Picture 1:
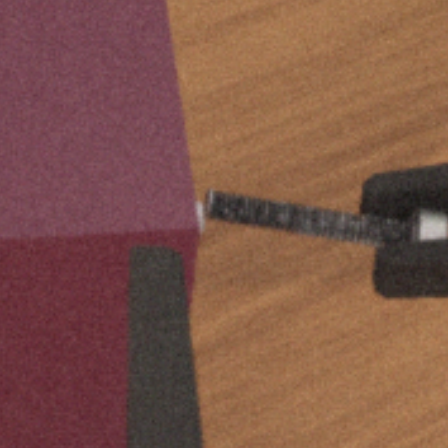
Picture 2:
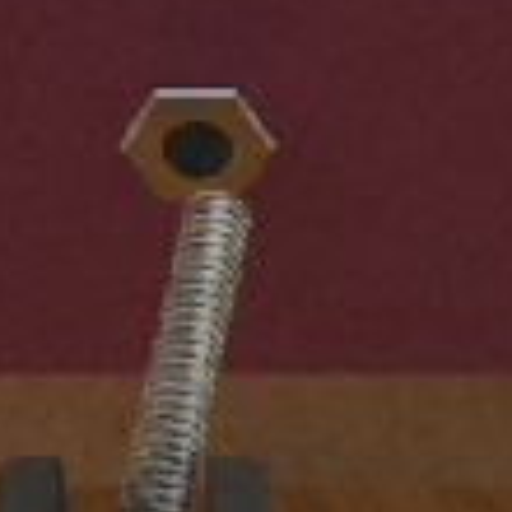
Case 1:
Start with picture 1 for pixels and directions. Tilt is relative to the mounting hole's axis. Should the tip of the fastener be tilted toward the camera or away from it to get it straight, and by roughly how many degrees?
Away from the camera, 2°
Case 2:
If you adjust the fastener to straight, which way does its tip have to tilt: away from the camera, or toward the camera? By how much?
Away from the camera, 2 degrees
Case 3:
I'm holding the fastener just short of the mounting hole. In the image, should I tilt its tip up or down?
Down
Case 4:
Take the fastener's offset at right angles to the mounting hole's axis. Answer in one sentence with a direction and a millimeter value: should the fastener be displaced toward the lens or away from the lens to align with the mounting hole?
It should be displaced 1 mm toward the lens.
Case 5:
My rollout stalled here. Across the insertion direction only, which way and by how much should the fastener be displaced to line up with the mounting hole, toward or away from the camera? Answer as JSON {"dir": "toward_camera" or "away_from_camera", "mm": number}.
{"dir": "toward_camera", "mm": 1}
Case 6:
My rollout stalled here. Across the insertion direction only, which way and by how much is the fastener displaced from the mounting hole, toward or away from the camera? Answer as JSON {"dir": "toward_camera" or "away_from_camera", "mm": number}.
{"dir": "away_from_camera", "mm": 1}
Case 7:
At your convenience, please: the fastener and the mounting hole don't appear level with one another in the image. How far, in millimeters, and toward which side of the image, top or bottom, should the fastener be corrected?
Toward the bottom, 1 mm
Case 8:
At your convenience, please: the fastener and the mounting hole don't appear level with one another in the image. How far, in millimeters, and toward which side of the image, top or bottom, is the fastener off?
Toward the top, 1 mm
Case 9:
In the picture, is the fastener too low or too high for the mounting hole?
It's too high in the picture.
